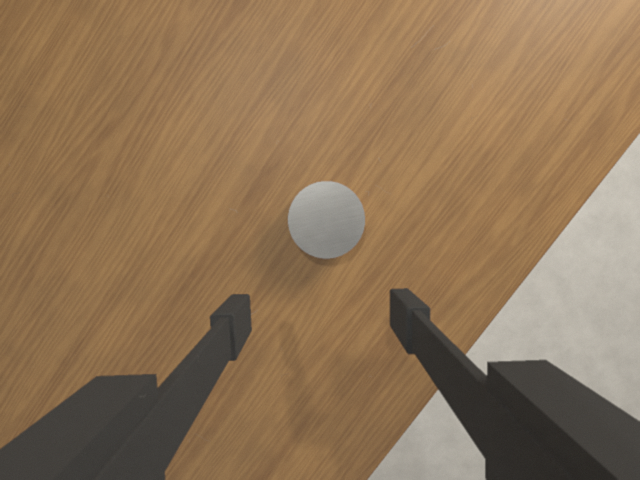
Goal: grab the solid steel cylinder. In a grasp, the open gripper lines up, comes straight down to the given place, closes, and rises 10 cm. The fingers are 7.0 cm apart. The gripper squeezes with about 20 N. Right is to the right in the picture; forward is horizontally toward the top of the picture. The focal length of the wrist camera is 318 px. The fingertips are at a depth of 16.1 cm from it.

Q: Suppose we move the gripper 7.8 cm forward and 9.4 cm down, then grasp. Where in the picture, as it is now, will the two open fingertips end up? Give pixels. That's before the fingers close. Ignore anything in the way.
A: [274, 175] and [364, 172]

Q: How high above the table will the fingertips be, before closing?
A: 0.6 cm

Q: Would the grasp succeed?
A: No.

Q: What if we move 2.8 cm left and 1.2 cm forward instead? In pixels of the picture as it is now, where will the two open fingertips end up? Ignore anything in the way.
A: [194, 290] and [333, 285]

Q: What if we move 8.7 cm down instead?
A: [274, 276] and [364, 273]
